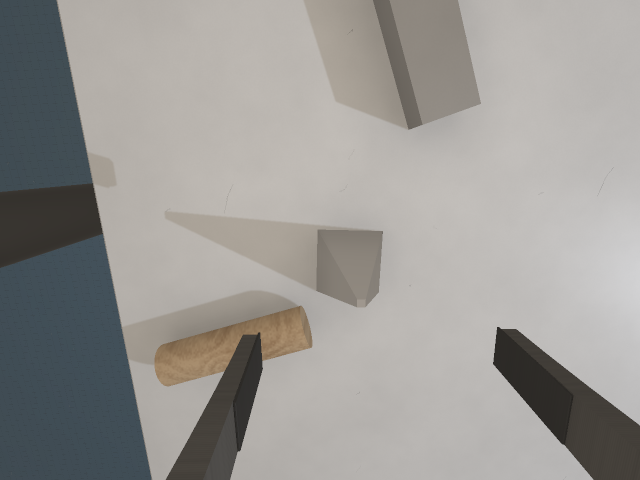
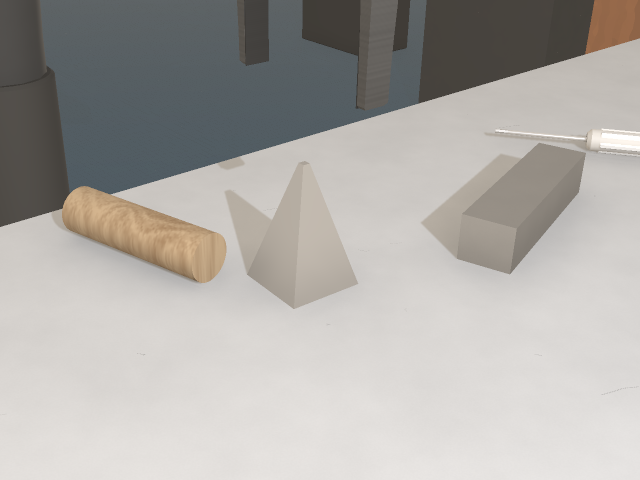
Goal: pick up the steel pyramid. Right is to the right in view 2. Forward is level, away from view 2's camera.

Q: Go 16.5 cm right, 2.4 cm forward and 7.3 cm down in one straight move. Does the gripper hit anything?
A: No.
